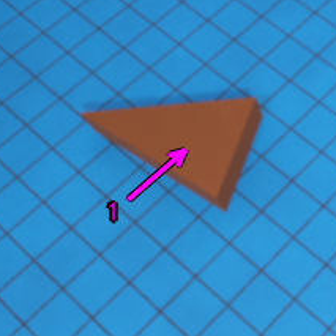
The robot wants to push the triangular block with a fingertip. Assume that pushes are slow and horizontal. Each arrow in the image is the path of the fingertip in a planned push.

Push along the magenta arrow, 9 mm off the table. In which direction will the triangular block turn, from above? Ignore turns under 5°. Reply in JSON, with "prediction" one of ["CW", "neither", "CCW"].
{"prediction": "neither"}
